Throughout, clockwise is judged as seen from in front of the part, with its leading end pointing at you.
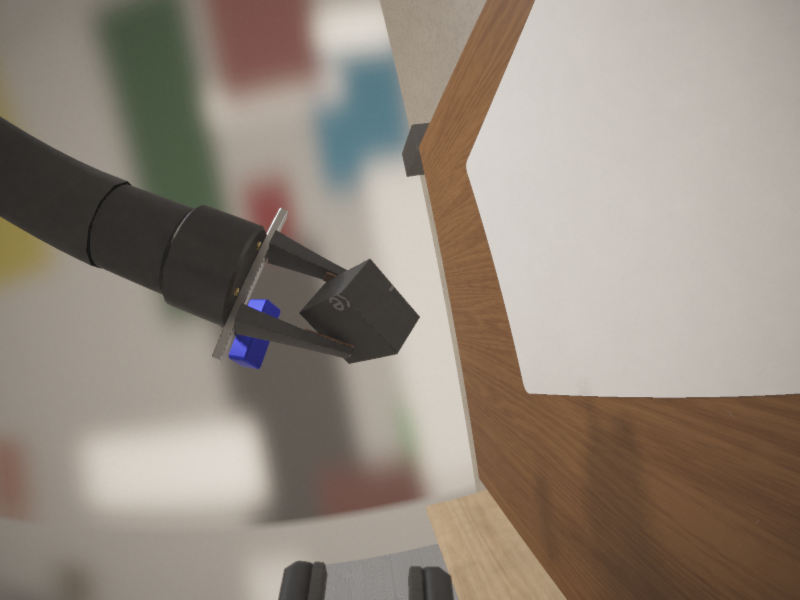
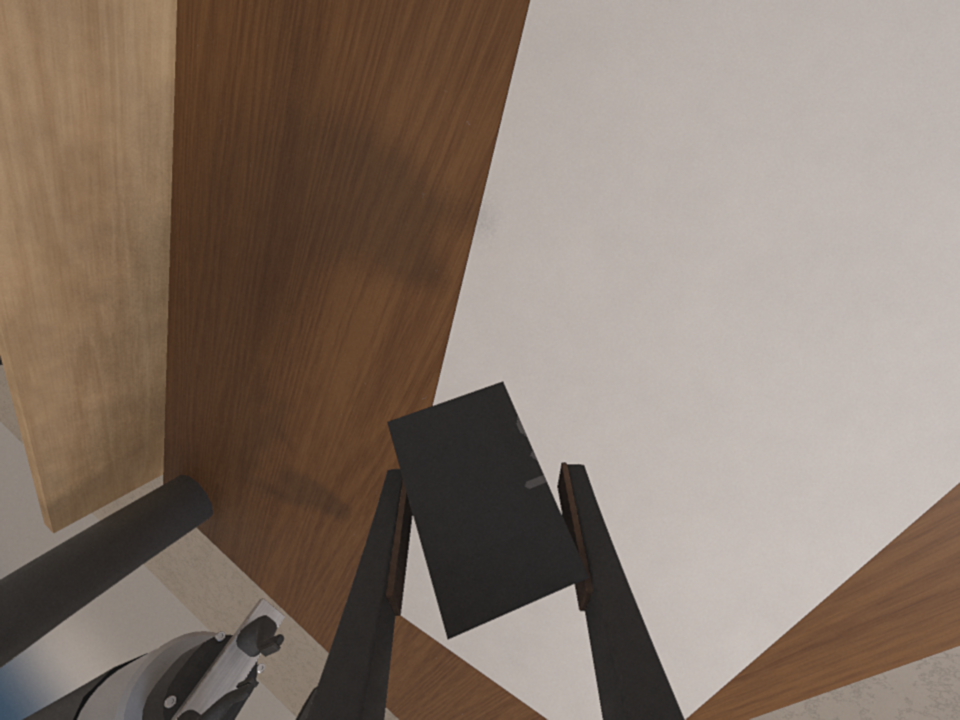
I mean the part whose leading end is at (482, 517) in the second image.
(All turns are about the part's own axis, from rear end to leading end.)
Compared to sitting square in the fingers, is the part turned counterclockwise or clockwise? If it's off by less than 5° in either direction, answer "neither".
clockwise
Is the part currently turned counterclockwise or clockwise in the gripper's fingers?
clockwise
